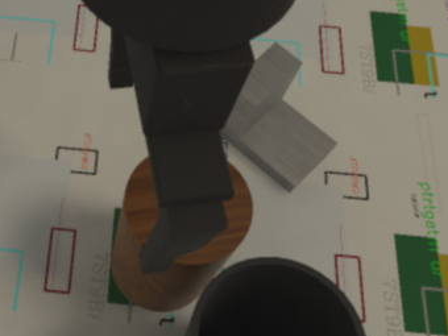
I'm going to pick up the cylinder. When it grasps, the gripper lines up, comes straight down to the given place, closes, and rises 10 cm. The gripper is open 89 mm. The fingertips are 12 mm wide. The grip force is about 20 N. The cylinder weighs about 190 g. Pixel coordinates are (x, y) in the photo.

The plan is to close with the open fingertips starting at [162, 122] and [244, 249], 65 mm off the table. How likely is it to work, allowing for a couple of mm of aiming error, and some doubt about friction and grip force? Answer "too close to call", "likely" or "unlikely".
unlikely
